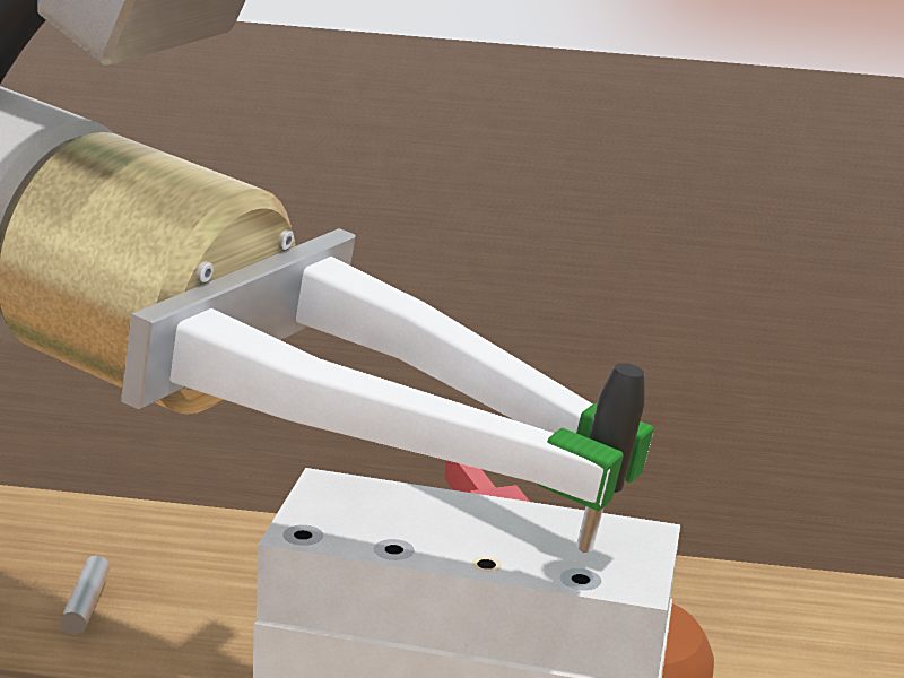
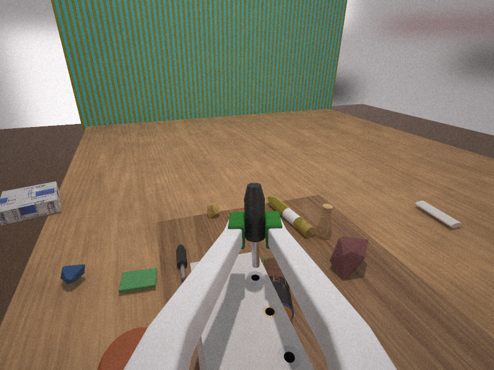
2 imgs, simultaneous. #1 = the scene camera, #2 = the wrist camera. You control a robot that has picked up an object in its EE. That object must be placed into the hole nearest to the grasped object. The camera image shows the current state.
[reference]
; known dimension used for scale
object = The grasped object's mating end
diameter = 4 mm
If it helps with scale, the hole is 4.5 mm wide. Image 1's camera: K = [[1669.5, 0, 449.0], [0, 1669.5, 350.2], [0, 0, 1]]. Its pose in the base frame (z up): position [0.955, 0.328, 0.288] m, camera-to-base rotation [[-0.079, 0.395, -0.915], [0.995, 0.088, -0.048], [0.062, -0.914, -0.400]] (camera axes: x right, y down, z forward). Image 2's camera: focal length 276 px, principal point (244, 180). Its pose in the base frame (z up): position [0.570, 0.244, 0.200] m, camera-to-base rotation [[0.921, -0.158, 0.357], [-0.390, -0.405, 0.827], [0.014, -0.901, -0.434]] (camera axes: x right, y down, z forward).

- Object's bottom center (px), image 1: (584, 549)
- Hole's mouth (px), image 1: (580, 579)
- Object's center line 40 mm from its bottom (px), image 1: (623, 395)
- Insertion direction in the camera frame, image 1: [-0.06, 0.91, 0.40]
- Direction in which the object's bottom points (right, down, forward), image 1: [-0.18, 0.90, 0.40]
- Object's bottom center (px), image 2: (255, 266)
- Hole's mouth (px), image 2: (255, 277)
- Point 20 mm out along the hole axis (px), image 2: (256, 248)
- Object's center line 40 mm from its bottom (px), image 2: (254, 197)
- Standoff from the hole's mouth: 8.0 mm
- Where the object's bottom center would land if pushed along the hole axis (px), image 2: (255, 277)
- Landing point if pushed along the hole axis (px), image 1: (580, 579)

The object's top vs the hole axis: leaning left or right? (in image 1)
Right

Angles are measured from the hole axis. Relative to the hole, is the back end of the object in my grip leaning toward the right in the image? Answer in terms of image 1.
Yes

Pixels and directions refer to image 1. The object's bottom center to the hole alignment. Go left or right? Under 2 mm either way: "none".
none
